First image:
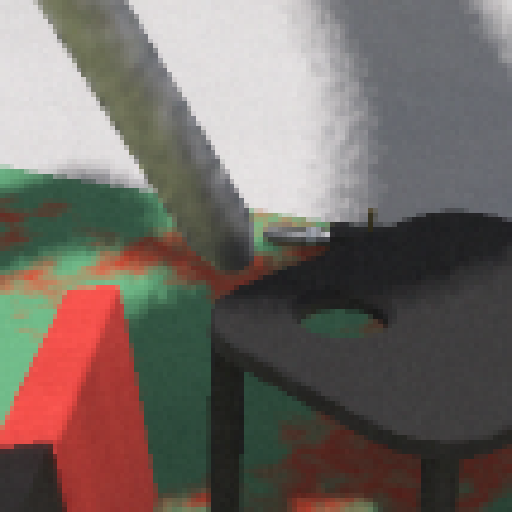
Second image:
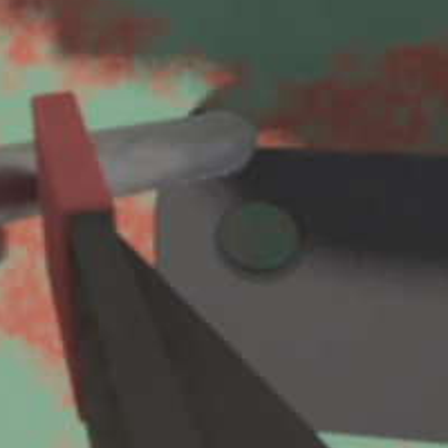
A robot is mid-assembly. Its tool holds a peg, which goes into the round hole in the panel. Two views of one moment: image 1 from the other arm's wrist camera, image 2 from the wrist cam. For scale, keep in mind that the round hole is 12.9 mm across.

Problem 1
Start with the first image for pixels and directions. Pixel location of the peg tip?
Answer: (237, 259)

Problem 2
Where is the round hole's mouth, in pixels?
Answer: (343, 312)

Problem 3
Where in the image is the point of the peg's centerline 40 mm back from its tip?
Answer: (108, 45)

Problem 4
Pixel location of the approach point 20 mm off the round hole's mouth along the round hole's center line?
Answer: (350, 180)

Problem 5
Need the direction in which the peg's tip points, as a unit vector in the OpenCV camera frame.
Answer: [0.36, 0.72, 0.59]

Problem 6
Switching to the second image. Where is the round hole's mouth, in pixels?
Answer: (259, 241)

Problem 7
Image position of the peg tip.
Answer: (242, 138)

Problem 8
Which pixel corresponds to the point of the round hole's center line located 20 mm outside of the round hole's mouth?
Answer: (257, 288)

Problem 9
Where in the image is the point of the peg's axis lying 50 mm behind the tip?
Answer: (57, 173)

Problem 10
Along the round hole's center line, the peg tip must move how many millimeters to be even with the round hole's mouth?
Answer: 2.3 mm

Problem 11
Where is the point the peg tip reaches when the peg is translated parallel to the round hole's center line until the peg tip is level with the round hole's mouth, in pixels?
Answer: (243, 134)

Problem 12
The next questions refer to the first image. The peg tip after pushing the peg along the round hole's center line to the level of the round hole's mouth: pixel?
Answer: (237, 273)

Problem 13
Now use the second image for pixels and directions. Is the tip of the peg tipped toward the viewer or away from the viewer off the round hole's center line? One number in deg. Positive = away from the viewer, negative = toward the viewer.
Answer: 7.9

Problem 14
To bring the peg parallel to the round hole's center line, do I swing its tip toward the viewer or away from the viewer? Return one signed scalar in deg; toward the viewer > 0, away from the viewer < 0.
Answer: 7.9

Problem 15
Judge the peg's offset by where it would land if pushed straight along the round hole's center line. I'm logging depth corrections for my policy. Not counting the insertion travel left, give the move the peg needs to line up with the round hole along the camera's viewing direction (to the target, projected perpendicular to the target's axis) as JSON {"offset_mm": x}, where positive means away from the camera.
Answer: {"offset_mm": 18.6}

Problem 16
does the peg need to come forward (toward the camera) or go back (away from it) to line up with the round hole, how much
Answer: back, 18.6 mm

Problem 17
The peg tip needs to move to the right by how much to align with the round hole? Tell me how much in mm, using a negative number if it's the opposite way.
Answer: 3.8

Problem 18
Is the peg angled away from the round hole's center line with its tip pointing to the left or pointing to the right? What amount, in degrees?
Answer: right, 28.4 deg

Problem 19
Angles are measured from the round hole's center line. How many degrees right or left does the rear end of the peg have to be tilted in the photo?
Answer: 28.4° right.

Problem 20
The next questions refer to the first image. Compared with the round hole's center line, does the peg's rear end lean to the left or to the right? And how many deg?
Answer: left, 25.5 deg

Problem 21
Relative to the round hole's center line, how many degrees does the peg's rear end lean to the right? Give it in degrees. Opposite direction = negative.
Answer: -25.5
